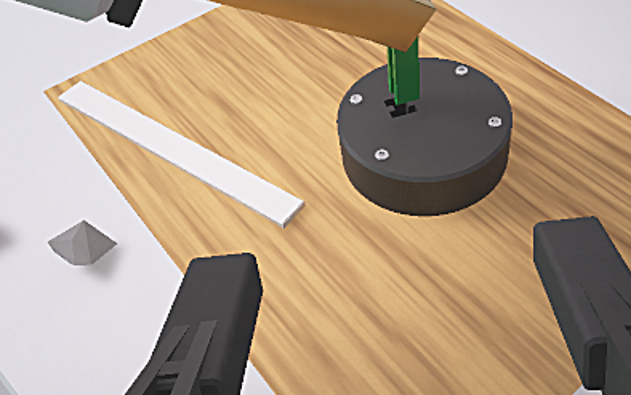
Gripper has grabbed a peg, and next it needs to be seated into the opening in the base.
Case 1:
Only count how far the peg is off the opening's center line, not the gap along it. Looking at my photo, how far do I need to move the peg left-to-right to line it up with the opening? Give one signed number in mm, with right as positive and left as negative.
-2.0 mm

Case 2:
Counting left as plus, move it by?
2.0 mm
